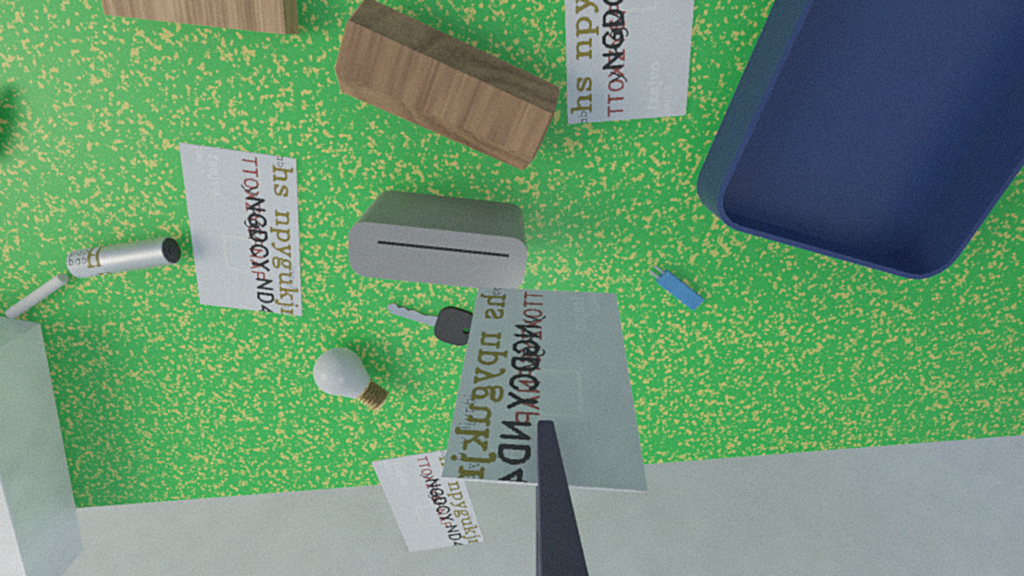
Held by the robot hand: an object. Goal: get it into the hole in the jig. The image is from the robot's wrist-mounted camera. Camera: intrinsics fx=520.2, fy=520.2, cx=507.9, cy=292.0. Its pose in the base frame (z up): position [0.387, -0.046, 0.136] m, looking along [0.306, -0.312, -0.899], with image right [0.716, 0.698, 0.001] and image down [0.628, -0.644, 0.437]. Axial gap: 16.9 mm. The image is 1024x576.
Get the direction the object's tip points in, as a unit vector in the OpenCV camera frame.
[0.07, -0.60, 0.80]

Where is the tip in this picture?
(546, 290)

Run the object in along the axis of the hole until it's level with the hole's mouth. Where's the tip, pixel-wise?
(544, 273)

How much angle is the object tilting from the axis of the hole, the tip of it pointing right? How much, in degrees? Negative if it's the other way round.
3

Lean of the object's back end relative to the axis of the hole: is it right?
No

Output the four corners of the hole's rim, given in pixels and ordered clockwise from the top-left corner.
(379, 240), (507, 253), (507, 257), (379, 244)

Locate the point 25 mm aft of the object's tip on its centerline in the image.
(546, 332)

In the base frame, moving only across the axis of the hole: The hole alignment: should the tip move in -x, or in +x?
-x

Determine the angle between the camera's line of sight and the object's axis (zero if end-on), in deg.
36

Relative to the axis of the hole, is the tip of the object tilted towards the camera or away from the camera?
Towards

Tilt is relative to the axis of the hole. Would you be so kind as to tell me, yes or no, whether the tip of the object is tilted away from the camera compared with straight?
No

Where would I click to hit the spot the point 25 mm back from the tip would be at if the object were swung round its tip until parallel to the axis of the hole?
(551, 321)

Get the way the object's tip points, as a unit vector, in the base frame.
[-0.08, 0.18, -0.98]

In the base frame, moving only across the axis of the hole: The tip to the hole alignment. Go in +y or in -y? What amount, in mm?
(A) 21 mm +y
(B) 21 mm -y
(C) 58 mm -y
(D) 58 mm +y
B

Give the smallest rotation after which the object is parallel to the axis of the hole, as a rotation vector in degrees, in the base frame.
[-10, -5, 0]

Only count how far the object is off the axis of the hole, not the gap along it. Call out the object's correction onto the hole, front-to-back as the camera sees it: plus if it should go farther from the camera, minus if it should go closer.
-8 mm

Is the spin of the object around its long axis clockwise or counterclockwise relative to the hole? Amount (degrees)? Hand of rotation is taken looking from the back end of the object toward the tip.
6 degrees counterclockwise

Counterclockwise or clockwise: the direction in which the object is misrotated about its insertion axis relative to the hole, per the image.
counterclockwise

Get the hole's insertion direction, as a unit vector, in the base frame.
[0.00, 0.00, -1.00]

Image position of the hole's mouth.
(443, 249)

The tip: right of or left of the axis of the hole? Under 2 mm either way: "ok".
Right

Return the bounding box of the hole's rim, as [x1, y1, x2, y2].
[379, 240, 507, 257]
